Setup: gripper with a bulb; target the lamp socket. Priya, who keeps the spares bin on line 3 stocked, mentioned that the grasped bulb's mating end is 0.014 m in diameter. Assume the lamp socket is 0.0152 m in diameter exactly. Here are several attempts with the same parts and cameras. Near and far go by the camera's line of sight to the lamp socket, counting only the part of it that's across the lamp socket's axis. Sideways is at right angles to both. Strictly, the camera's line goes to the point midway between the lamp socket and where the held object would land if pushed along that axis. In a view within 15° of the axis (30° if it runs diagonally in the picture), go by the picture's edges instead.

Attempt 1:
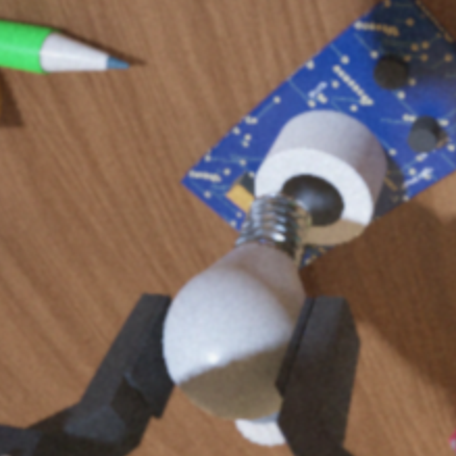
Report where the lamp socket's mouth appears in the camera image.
(312, 200)
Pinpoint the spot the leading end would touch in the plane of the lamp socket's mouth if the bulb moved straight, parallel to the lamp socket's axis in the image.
(289, 195)

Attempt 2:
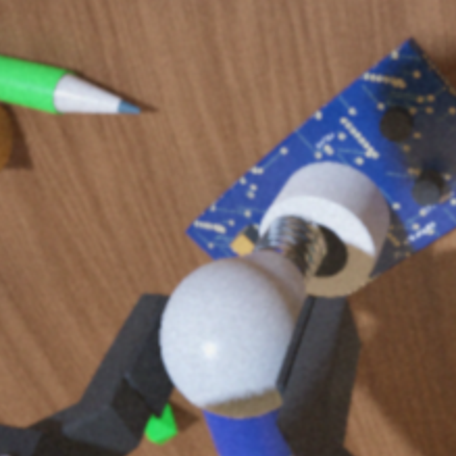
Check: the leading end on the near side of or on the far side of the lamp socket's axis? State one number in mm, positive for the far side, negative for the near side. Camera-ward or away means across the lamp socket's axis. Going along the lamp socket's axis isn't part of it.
-0.7
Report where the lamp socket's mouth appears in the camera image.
(315, 250)
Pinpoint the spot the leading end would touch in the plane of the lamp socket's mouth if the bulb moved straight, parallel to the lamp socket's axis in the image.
(297, 237)

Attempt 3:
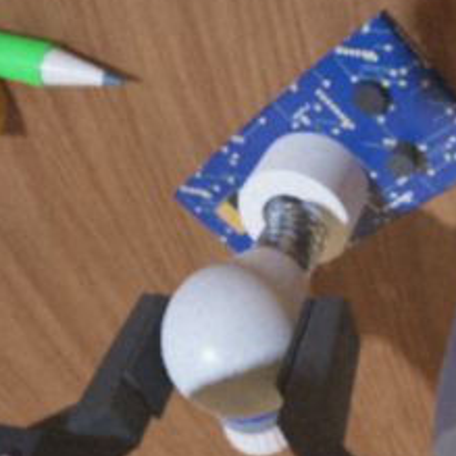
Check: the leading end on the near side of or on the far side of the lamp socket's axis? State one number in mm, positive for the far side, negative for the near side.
-3.7
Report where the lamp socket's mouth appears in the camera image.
(292, 221)
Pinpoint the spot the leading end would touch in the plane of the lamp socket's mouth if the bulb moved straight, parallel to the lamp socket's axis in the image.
(306, 215)

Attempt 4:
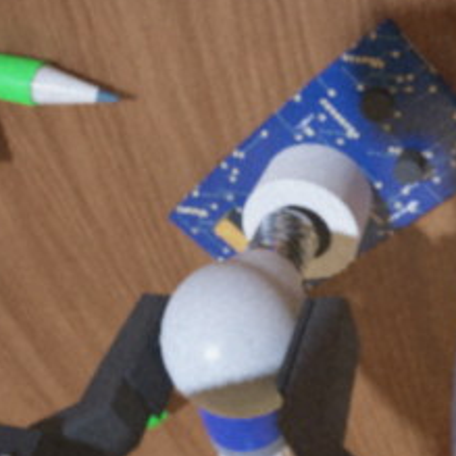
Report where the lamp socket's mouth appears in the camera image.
(299, 232)
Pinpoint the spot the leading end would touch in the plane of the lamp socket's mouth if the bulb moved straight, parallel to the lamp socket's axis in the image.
(291, 228)

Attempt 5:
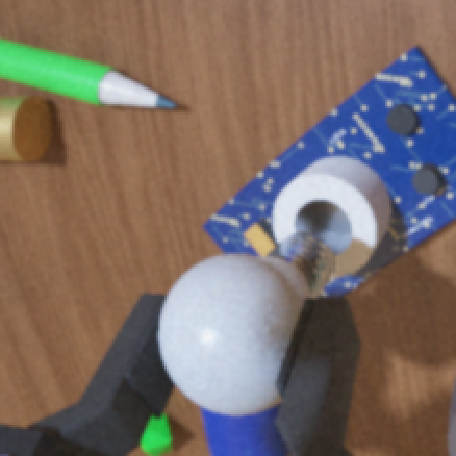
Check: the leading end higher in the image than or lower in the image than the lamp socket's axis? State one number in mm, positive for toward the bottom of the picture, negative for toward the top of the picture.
0.4
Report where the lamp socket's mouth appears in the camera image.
(322, 228)
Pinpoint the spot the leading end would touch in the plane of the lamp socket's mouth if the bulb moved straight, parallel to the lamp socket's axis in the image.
(331, 229)

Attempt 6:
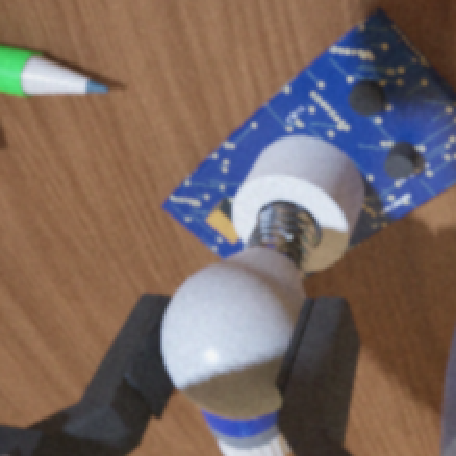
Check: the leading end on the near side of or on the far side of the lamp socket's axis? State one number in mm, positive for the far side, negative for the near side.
0.0
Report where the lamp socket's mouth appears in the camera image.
(288, 227)
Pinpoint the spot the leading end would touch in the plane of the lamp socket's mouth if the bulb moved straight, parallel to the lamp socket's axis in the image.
(288, 227)

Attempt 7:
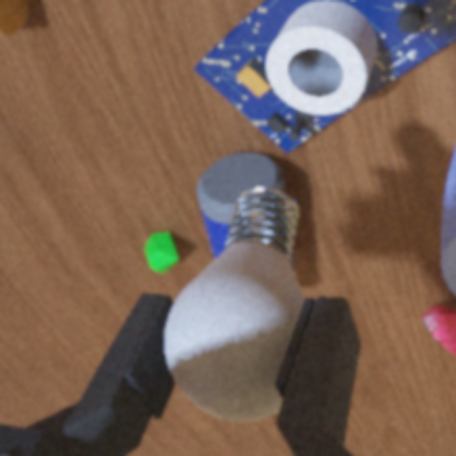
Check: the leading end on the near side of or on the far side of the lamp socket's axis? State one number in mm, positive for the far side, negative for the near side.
2.0
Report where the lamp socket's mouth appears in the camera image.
(315, 73)
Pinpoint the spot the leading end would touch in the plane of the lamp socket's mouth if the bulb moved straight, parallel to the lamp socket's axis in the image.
(320, 82)

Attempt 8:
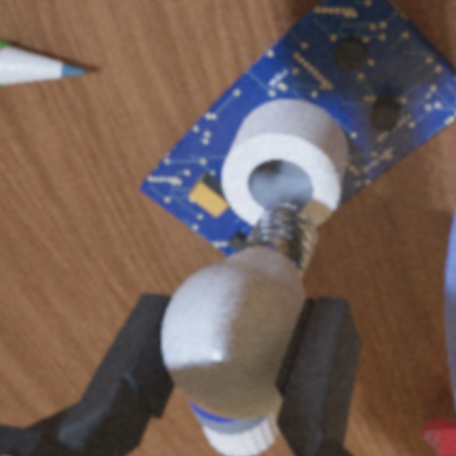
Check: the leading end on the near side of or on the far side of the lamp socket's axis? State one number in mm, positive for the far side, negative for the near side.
4.2
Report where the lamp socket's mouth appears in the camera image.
(280, 187)
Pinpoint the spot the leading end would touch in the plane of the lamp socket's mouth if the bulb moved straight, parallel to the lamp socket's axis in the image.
(294, 206)
